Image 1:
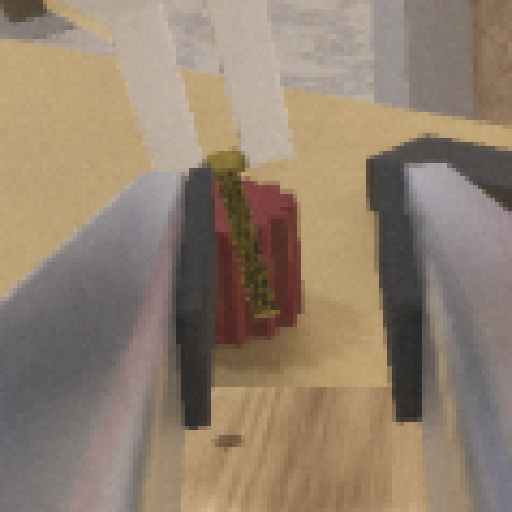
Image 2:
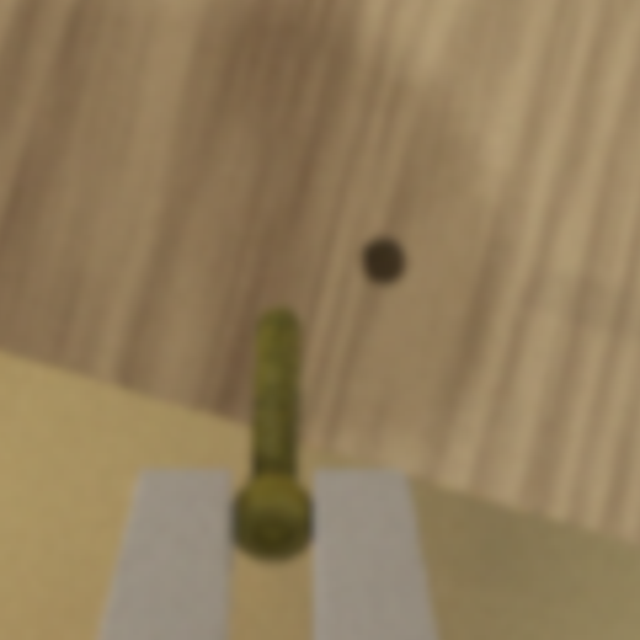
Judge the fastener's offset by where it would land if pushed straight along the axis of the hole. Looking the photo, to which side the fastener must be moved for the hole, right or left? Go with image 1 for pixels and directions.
Left
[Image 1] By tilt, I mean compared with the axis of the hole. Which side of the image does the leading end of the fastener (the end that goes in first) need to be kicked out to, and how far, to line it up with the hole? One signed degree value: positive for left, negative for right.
11°
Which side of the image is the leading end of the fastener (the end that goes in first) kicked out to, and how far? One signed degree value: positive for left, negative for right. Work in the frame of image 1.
-11°
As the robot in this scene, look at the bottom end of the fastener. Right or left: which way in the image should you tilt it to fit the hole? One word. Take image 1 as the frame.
left
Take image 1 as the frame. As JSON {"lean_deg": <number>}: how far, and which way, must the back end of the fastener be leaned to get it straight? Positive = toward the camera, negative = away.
{"lean_deg": 30}
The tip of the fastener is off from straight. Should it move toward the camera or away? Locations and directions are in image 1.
away
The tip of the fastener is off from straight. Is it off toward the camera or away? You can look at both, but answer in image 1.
toward
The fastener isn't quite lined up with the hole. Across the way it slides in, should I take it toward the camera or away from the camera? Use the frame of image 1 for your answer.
toward
